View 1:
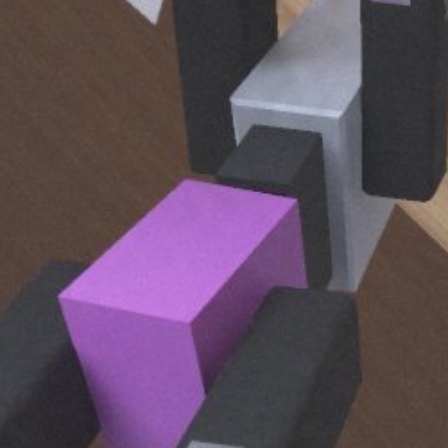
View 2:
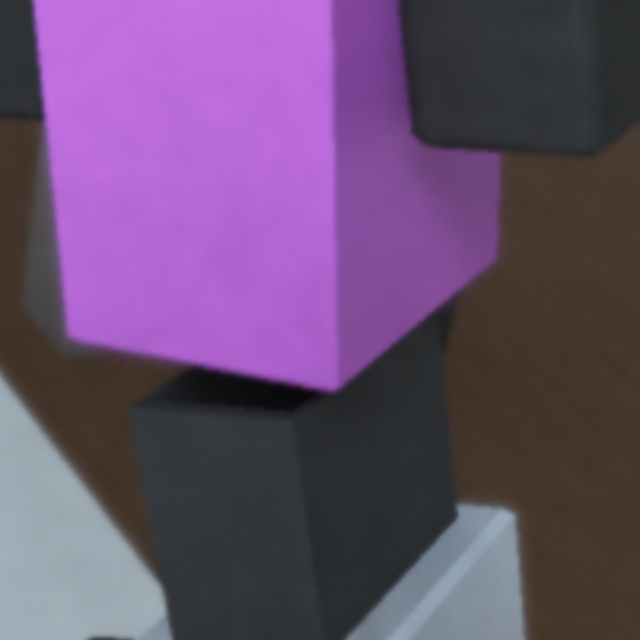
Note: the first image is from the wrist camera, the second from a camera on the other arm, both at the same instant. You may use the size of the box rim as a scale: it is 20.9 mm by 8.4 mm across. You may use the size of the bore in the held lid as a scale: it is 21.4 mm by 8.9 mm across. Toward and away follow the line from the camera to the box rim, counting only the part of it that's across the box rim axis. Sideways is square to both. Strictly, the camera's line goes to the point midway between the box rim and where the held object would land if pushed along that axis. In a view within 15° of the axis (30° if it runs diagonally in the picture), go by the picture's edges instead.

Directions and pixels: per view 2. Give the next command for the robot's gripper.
Tilt the held lid's tail end 6 degrees left and 3 degrees away from the camera, pivoting on its leading end. Move the held lid 0.09 cm left and 0.19 cm toward the camera. Then push it straight on.

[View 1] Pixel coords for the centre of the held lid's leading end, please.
(257, 284)

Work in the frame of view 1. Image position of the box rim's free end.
(262, 258)

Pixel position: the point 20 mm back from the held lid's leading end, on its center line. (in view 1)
(170, 390)

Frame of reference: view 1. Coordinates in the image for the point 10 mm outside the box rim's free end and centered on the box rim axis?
(232, 308)

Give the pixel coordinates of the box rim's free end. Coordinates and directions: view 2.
(296, 353)

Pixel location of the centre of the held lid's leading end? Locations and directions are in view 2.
(307, 298)

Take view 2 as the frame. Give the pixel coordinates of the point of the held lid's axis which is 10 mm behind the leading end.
(302, 102)

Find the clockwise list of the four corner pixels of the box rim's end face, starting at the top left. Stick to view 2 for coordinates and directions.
(126, 407), (300, 298), (438, 309), (292, 421)

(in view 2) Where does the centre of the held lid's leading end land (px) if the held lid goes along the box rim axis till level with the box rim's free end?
(313, 343)

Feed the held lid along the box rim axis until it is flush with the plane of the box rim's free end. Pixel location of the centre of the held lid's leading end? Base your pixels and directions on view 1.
(263, 273)

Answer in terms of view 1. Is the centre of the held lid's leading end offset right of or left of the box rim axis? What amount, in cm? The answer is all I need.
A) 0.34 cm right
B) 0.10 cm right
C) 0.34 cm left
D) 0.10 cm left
B

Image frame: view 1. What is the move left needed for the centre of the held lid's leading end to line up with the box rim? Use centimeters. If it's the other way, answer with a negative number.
+0.10
